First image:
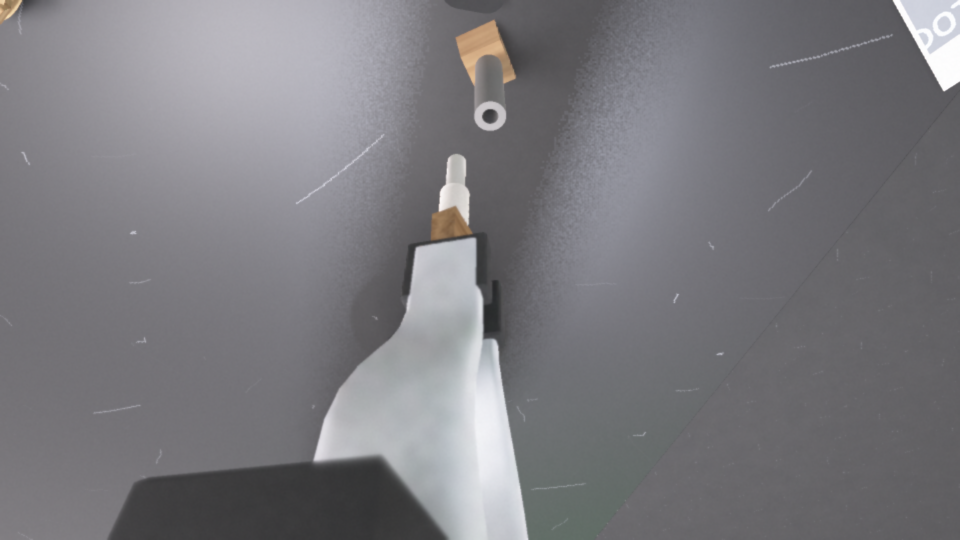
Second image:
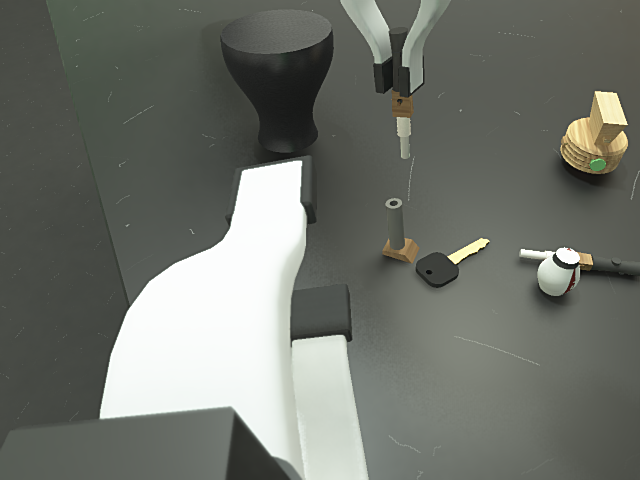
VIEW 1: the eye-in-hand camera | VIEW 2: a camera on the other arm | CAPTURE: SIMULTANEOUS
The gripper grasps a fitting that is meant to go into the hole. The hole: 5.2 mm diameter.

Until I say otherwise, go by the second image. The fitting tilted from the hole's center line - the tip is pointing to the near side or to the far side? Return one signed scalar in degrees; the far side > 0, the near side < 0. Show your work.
Tip at (405, 156)
50 mm back along its center line: (400, 71)
If it were straight, that would be at (400, 72)
The difference has a component of 0.1 px to the far side
At about 0.82 px/mm, that's 0.1 / 0.82 = 0.1 mm
Its tail end leans asin(0.1 / 50) = 0° that way
Answer: 0

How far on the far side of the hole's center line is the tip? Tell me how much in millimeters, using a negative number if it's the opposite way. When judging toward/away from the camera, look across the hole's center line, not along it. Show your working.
The second image: tip at (405, 156), hole at (393, 203)
The first image: tip at (456, 161), hole at (490, 116)
Let g be the gap along the axis, d the offset away from the second image's camera, and s the offset to the right in the second image
s ≈ 8.8 mm
In the second image it looks 26.0 mm out along the axis: 0.78 g + 0.62 d - 0.01 s = 26.0
In the first image it looks -9.5 mm across the axis (right is positive): -0.73 d - 0.68 s = -9.5
Solving: g = 29.6 mm, d = 4.8 mm
Answer: 4.8

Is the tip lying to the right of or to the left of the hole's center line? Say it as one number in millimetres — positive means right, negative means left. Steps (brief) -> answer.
Tip at (405, 156), hole at (393, 203)
Gap along the axis ≈ 29.5 mm
Pushed straight in, it lands at (407, 197)
Its miss has a component of 14.6 px right
Scale that way ≈ 1.65 px/mm
Offset = 14.6 / 1.65 = 8.8 mm
Answer: 8.8

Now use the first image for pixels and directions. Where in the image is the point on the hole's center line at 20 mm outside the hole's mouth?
(491, 150)

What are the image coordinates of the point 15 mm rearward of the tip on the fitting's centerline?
(454, 194)

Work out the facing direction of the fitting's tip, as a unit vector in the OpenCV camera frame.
[0.00, -0.71, 0.70]

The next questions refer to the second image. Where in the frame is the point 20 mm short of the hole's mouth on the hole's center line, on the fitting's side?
(391, 176)

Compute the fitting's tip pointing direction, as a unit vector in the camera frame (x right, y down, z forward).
[0.17, 0.73, 0.66]

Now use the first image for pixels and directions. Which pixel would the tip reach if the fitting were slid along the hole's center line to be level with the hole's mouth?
(459, 108)
